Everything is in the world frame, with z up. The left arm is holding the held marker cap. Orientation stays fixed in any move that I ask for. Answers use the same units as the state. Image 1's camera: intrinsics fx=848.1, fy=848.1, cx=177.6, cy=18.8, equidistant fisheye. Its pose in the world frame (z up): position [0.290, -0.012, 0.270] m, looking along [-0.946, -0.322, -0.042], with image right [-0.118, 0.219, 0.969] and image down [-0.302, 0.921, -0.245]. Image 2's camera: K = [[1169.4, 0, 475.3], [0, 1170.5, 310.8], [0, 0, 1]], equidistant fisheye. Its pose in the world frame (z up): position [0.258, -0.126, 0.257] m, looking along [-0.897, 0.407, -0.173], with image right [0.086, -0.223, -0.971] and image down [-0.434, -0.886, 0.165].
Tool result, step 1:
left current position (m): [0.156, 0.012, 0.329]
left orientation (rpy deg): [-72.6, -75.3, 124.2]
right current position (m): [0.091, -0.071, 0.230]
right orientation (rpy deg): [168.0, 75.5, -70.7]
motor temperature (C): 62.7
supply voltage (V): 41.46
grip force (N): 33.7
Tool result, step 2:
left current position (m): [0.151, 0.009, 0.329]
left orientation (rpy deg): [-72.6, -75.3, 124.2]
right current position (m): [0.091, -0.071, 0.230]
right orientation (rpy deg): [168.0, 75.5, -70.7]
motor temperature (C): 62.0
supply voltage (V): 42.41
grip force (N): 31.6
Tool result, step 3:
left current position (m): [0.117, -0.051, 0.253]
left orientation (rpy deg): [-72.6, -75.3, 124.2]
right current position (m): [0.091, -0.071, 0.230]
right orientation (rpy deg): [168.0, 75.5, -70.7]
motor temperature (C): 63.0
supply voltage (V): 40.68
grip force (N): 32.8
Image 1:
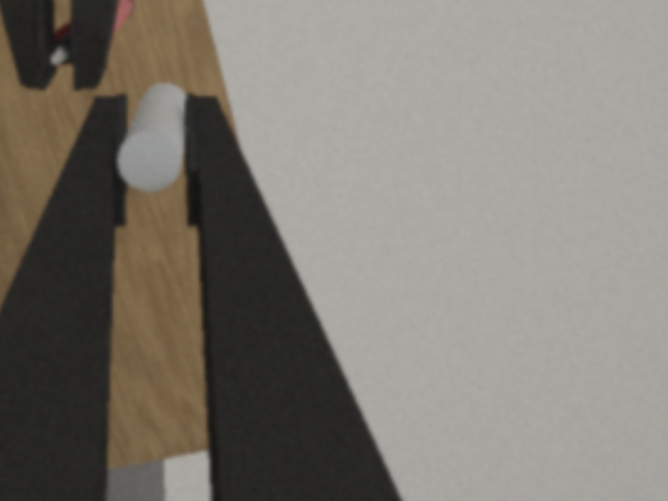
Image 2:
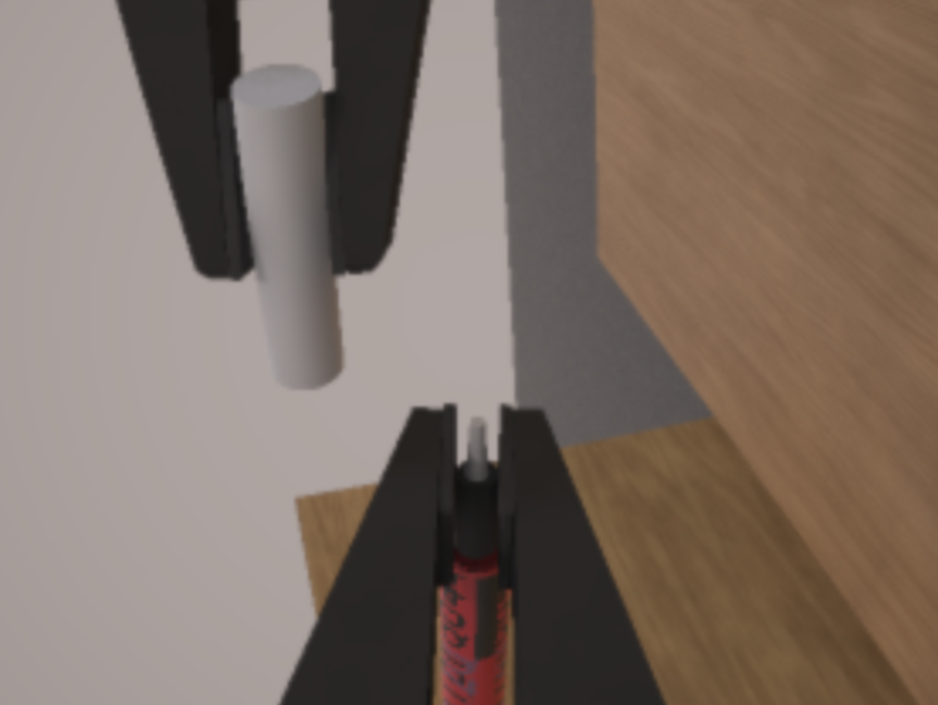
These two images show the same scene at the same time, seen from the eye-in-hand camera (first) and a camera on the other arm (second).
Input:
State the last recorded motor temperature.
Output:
63.0 C
